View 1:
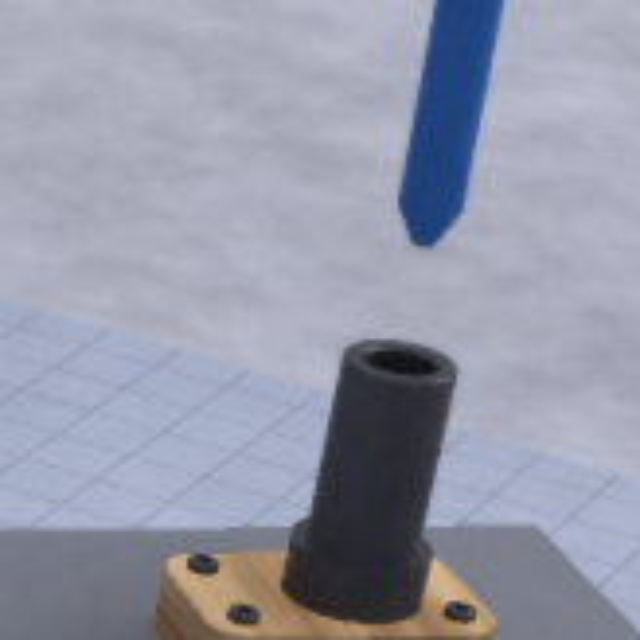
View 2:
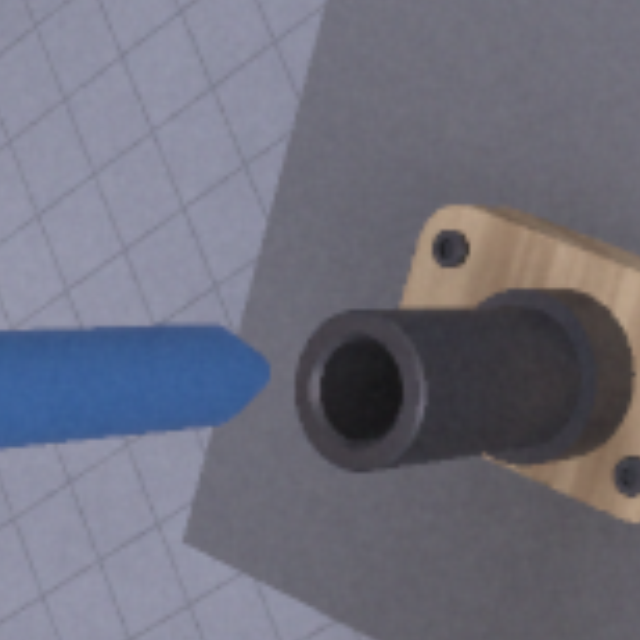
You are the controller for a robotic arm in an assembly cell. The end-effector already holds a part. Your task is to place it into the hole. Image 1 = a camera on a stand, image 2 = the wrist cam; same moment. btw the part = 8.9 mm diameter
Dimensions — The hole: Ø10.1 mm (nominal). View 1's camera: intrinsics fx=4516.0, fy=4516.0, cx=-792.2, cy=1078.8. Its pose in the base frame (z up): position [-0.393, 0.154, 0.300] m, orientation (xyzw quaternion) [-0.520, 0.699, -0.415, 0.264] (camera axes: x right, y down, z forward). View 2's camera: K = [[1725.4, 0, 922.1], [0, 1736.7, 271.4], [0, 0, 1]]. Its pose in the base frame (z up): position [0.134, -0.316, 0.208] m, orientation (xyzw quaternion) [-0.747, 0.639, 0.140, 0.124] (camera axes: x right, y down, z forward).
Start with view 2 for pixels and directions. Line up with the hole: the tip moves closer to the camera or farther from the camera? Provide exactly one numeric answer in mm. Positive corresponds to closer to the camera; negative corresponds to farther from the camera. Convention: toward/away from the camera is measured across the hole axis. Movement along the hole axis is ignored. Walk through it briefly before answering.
View 2: tip at (256, 372), hole at (356, 391)
View 1: tip at (423, 243), hole at (400, 359)
Let g be the gap along the axis, d the offset away from view 2's camera, and s the offset downward in view 2
s ≈ -2.5 mm
In view 2 it looks 8.3 mm out along the axis: 0.64 g + 0.77 d + 0.01 s = 8.3
In view 1 it looks 16.0 mm out along the axis: 0.94 g - 0.26 d - 0.23 s = 16.0
Solving: g = 15.8 mm, d = -2.3 mm
Final answer: -2.3

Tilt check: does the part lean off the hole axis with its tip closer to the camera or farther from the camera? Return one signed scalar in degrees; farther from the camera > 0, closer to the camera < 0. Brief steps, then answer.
If it were straight, the part would be seen about 43° from end-on
It's seen about 45° from end-on
Its rear end leans 45 - 43 = 2° farther from the camera, so its tip points closer to the camera
Final answer: -2

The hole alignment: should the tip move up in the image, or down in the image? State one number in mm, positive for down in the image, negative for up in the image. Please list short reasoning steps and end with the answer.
Tip at (256, 372), hole at (356, 391)
Gap along the axis ≈ 15.8 mm
Pushed straight in, it lands at (374, 364)
Its miss has a component of 25.4 px up in the image
Scale that way ≈ 10.3 px/mm
Offset = 25.4 / 10.3 = 2.5 mm
Final answer: 2.5
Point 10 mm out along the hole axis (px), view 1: (415, 291)
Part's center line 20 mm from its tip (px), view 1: (450, 103)
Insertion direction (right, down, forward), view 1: [-0.06, 0.85, 0.52]
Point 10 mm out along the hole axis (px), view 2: (283, 397)
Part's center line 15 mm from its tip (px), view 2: (117, 381)
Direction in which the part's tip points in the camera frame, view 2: [0.40, 0.00, 0.92]
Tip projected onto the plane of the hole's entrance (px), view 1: (400, 351)
